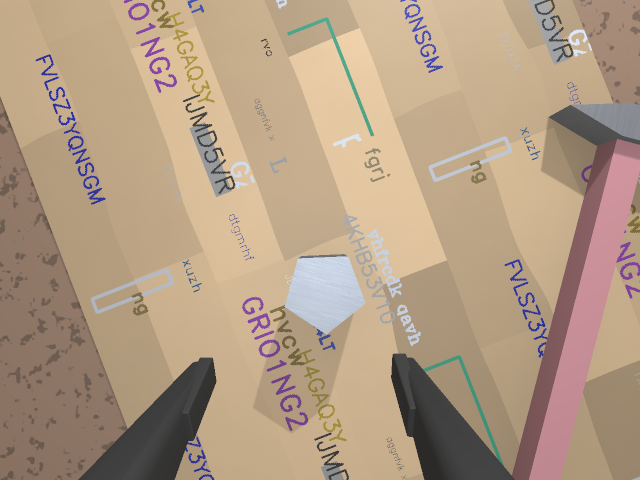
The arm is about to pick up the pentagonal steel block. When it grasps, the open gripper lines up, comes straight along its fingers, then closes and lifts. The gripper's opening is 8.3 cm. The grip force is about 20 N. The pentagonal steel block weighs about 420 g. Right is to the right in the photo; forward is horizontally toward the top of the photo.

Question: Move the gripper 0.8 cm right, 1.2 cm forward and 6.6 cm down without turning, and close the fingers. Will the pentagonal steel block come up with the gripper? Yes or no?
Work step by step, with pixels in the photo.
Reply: Open fingertips: (257, 315) and (383, 313)
Their height above the table: 1.2 cm
Way in: clear.
The fingers overlap it by 2.5 cm from their tips.
They meet a corner or a slope.
That's too steep for friction to hold.
Answer: No
